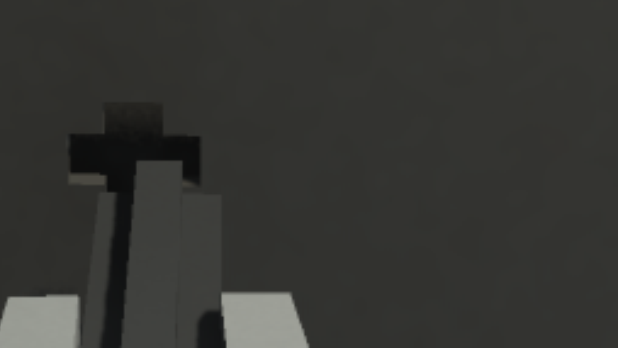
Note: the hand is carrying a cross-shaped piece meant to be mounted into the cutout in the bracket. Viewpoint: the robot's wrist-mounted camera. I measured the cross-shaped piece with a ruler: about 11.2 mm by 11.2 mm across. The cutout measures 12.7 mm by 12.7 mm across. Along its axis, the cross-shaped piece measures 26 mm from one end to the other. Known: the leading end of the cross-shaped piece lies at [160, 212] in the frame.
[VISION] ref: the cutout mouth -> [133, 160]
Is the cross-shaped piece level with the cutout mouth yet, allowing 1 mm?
No

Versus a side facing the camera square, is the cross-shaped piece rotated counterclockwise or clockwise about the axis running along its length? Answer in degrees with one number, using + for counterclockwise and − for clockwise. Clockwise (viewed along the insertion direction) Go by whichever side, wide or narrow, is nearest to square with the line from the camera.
3.4

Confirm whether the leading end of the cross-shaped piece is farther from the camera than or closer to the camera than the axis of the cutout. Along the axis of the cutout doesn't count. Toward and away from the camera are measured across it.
Farther
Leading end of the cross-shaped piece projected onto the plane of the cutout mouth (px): [162, 171]
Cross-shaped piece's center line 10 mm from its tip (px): [155, 285]

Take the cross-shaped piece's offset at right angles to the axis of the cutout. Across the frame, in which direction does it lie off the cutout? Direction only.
right

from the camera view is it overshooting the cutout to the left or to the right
to the right

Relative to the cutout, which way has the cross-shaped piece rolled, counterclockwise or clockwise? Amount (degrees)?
0.4° counterclockwise
